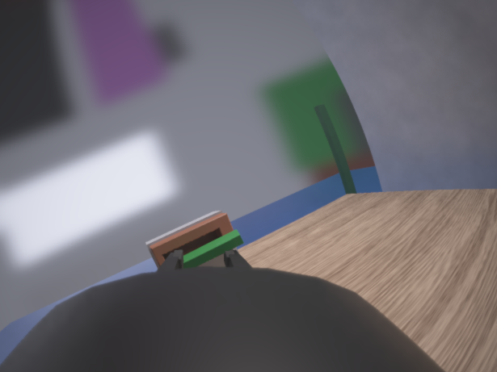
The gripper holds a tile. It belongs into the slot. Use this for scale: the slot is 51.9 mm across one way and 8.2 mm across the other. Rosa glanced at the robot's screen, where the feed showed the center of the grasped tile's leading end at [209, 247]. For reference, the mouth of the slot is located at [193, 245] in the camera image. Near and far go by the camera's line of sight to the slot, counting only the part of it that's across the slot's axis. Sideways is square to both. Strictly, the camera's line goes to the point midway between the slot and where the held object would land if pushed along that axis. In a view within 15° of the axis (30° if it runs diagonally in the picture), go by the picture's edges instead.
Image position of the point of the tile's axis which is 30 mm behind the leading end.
[206, 255]
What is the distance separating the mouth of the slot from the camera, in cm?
19.5 cm
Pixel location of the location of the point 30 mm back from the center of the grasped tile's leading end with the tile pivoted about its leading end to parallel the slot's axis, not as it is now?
[222, 251]
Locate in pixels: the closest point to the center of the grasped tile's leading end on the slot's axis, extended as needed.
[197, 247]
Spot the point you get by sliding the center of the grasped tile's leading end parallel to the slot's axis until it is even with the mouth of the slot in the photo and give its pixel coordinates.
[204, 245]
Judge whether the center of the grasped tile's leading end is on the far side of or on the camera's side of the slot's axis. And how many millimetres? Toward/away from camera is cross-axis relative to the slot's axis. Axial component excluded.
Far side, 8.3 mm
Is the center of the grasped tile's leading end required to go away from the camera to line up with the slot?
No
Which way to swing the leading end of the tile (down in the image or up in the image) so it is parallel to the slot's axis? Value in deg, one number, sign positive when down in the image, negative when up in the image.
11
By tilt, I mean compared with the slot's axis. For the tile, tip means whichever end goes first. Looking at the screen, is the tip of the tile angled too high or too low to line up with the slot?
Too high
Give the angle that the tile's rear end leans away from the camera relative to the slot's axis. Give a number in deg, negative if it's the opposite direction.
-17
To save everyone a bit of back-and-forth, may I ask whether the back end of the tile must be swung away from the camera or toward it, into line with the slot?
Away
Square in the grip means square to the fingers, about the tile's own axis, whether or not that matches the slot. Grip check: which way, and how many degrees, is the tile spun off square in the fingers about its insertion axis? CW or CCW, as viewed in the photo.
CCW 25°
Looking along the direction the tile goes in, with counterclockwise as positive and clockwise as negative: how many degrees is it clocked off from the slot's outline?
4°
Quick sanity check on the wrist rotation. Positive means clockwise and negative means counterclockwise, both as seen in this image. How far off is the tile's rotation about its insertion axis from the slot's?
-4°
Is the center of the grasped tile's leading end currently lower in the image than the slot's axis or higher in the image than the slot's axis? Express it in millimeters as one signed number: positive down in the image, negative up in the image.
-3.6
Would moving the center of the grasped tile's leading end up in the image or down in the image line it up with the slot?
Down
